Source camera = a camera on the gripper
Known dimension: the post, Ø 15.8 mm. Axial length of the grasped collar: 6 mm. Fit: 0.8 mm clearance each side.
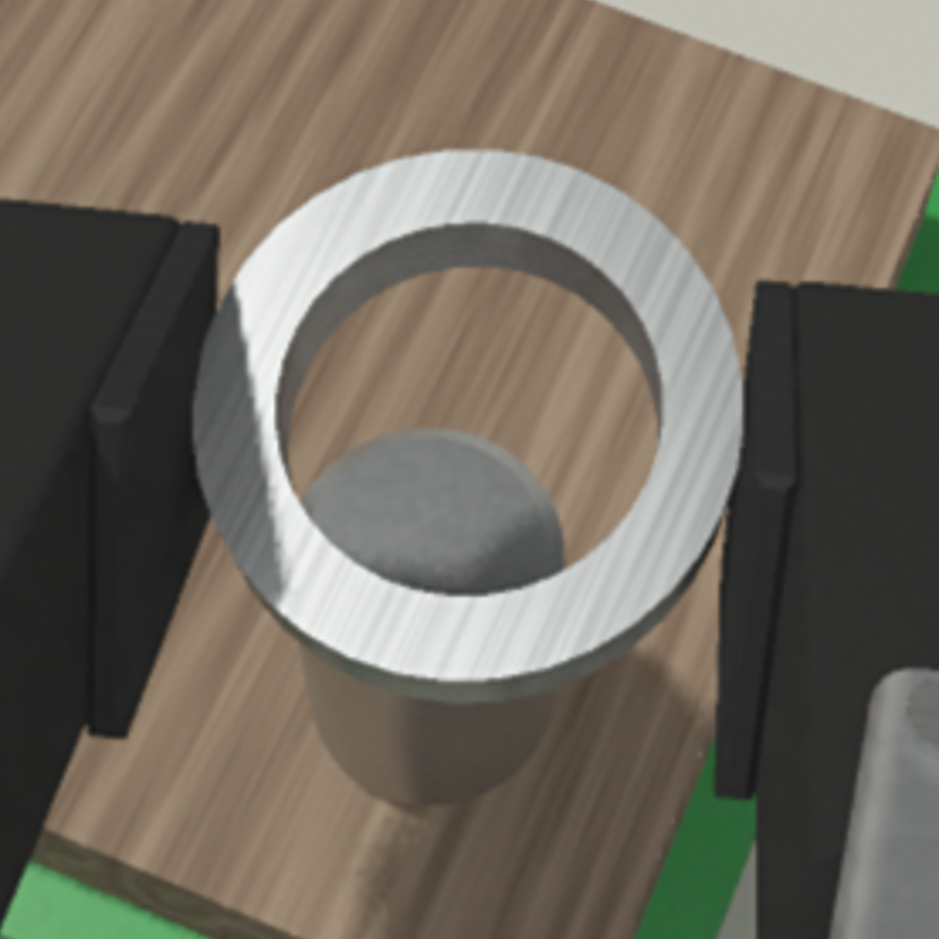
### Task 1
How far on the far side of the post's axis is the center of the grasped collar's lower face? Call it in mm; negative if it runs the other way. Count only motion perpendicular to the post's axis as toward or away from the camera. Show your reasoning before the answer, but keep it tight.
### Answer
Lower end at [474, 441], post at [424, 550]
Gap along the axis ≈ 23.5 mm
Pushed straight on, it lands at [477, 610]
Its miss has a component of 63.7 px to the near side
Scale that way ≈ 17.11 px/mm
Offset = 63.7 / 17.11 = 3.7 mm
So: -3.7

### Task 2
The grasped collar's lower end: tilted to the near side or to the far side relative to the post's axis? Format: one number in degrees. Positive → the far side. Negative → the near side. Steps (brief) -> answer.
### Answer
If it were straight, the grasped collar would be seen about 23° from end-on
It's seen about 15° from end-on
Its back end leans 23 - 15 = 8° to the near side, so its lower end points to the far side
So: 8
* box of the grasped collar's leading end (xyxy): [212, 197, 733, 704]
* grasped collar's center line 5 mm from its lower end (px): [470, 412]
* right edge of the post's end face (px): [545, 542]
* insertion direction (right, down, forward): [-0.07, 0.50, 0.86]
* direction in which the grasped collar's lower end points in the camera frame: [-0.06, 0.37, 0.93]
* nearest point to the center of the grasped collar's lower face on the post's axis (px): [412, 372]
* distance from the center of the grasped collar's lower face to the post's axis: 4.6 mm
